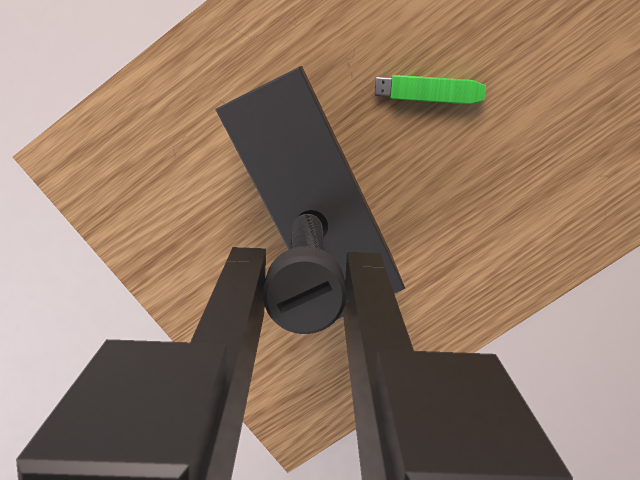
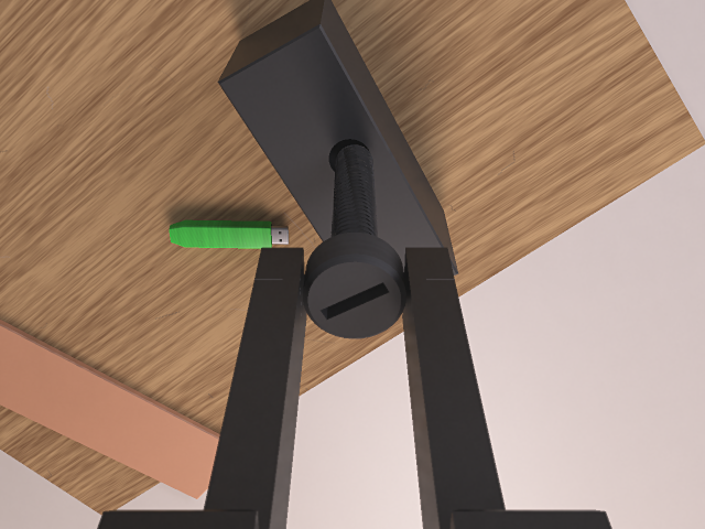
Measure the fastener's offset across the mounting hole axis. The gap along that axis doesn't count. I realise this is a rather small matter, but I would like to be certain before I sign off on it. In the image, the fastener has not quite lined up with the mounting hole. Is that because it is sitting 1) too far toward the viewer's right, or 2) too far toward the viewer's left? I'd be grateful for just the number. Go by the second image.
1
